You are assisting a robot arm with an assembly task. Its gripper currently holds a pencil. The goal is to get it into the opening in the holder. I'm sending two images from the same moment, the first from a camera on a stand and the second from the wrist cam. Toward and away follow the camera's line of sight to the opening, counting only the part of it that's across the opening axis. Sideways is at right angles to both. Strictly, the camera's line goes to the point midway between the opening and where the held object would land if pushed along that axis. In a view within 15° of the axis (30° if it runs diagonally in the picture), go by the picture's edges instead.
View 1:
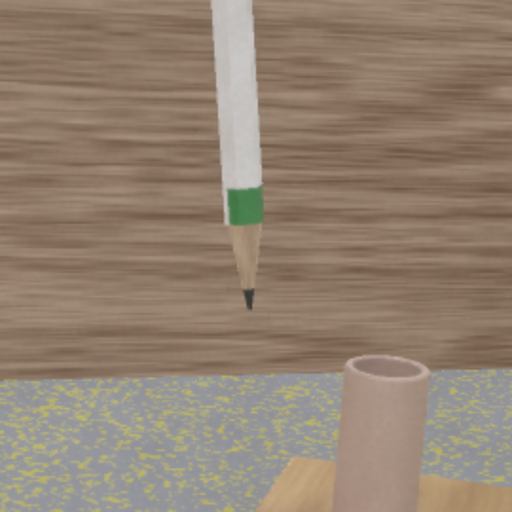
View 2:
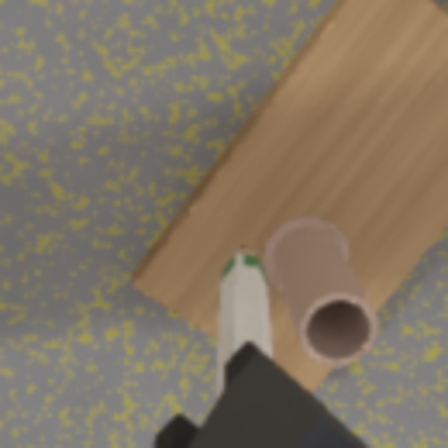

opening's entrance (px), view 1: (387, 366)
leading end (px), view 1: (249, 309)
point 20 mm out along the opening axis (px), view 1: (397, 266)
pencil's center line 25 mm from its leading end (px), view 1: (242, 184)
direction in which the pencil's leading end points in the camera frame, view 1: [0.05, 0.98, 0.17]
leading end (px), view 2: (243, 247)
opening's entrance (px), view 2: (338, 330)
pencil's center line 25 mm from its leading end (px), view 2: (244, 285)
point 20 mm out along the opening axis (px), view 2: (358, 374)
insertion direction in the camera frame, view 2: [-0.11, -0.28, 0.95]
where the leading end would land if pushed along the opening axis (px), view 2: (240, 236)
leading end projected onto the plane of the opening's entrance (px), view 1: (247, 340)

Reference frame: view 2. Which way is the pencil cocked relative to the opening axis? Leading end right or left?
right

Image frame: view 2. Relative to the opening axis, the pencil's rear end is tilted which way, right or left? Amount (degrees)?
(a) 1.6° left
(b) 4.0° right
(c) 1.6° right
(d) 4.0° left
d

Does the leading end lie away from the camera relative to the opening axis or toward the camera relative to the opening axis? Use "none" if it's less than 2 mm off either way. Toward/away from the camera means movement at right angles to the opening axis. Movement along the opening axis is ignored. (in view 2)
toward

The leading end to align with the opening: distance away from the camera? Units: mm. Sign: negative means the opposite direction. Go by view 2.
27.2

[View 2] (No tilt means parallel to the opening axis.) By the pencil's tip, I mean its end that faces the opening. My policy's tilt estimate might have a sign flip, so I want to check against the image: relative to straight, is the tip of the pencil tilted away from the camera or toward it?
The tip is tilted away from the camera.

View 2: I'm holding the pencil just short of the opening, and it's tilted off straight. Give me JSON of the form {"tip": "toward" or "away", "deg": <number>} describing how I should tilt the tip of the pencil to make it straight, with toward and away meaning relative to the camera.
{"tip": "toward", "deg": 6.7}

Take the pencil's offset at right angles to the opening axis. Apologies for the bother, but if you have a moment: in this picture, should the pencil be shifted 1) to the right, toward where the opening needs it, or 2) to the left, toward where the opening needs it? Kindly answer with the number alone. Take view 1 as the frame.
1

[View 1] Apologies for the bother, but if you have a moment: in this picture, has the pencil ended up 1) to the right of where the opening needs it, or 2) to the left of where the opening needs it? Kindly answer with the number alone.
2
